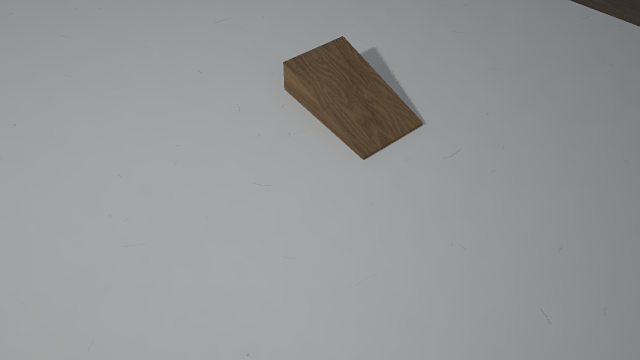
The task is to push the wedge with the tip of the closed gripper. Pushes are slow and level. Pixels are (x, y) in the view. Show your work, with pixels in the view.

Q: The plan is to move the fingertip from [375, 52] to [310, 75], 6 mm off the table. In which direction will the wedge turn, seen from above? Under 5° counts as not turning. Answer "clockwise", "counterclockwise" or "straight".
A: Center of mass: [341, 89]
Looking along the push, its line passes 30 mm right of the center of mass.
Pushing on the right turns it counterclockwise.
Answer: counterclockwise
